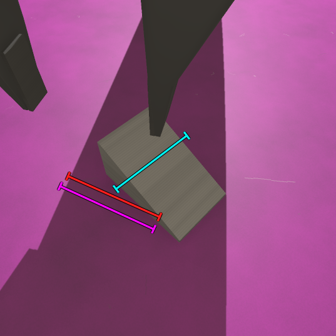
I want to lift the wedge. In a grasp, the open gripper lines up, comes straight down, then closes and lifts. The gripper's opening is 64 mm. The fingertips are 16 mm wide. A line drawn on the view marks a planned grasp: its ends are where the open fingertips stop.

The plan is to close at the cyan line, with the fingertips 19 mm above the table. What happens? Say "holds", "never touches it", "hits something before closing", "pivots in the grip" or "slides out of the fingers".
holds
